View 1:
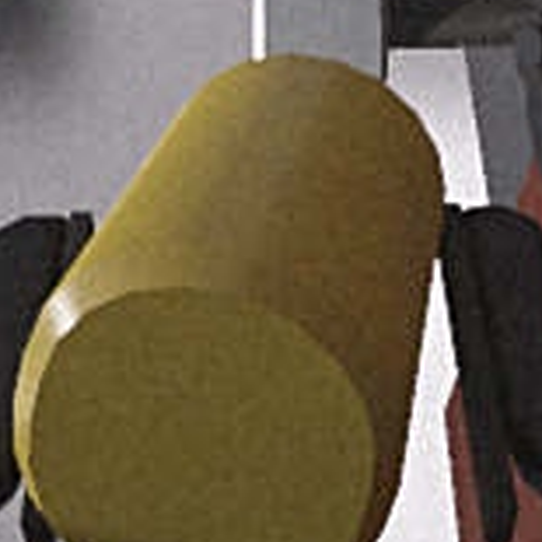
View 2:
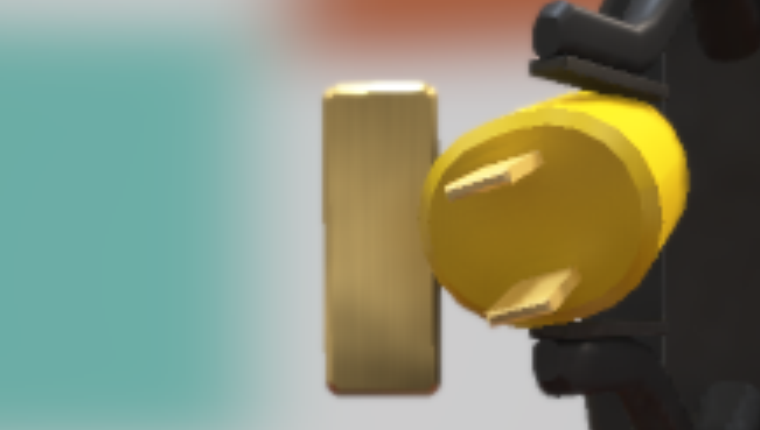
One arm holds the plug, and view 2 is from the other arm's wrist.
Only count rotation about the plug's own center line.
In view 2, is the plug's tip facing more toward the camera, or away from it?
Toward
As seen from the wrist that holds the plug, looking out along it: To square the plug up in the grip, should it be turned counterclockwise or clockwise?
Counterclockwise
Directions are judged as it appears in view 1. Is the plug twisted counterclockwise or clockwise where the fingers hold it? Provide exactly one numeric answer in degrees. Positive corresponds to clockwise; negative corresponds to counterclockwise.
15
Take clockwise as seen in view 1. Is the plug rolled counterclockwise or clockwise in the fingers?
Clockwise
